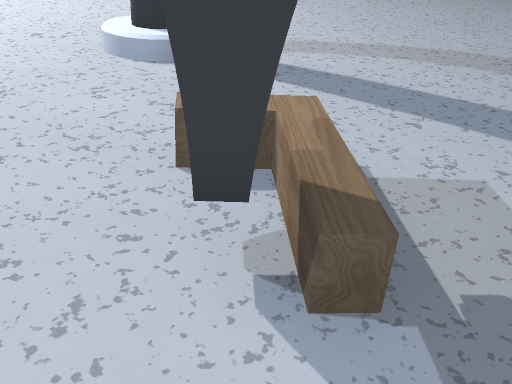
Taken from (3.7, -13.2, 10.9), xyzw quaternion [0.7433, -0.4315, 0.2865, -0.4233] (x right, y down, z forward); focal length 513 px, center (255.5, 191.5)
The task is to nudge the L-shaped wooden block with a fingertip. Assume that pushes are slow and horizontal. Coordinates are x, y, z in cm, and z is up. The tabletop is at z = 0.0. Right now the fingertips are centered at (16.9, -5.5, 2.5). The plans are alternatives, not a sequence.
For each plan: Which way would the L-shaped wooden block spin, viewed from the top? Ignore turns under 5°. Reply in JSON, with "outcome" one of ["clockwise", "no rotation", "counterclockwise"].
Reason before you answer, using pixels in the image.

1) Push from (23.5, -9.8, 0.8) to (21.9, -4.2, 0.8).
Center of mass: (286, 164)
Path: (388, 193) to (253, 172)
Looking along the push, its line passes 0.1 cm right of the center of mass.
That leaves almost no lever to turn it.
Answer: {"outcome": "no rotation"}

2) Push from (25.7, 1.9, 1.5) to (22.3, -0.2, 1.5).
Center of mass: (286, 164)
Path: (187, 107) to (184, 136)
Looking along the push, its line passes 4.5 cm right of the center of mass.
Pushing on the right turns it counterclockwise.
Answer: {"outcome": "counterclockwise"}

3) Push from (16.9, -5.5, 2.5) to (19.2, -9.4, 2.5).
Center of mass: (286, 164)
Path: (221, 192) to (352, 196)
Looking along the push, its line passes 4.5 cm right of the center of mass.
Pushing on the right turns it counterclockwise.
Answer: {"outcome": "counterclockwise"}

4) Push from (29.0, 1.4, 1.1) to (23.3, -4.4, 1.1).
Center of mass: (286, 164)
Path: (227, 100) to (272, 157)
The line of the push goes through the center of mass.
That leaves almost no lever to turn it.
Answer: {"outcome": "no rotation"}

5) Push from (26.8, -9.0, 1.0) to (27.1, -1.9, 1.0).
Center of mass: (286, 164)
Path: (389, 158) to (261, 123)
Looking along the push, its line passes 4.7 cm right of the center of mass.
Pushing on the right turns it counterclockwise.
Answer: {"outcome": "counterclockwise"}
